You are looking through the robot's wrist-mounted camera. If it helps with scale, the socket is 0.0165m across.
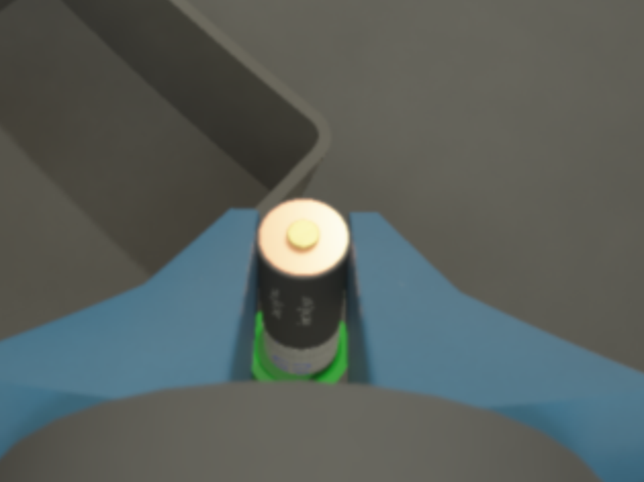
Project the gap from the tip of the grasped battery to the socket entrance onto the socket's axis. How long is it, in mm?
Hard to tell from nearly end-on: about 0 to 18 mm. A side view would settle it.
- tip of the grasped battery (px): (300, 342)
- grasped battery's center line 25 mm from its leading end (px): (301, 297)
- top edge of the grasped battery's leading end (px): (300, 310)
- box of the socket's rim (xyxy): [257, 309, 337, 383]
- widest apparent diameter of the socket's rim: 80 px
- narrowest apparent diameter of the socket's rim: 73 px
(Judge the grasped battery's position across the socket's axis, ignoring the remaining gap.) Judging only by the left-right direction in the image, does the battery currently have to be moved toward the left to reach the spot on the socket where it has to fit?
No
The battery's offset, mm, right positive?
-1.0 mm
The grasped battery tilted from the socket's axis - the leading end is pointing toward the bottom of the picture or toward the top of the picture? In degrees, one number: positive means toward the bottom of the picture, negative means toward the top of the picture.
11.8
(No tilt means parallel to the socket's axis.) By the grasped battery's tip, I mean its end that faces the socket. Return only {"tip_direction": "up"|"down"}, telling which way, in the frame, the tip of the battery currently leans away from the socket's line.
{"tip_direction": "down"}
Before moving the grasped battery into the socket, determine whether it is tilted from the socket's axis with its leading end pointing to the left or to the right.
right
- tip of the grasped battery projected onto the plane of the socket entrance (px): (293, 348)
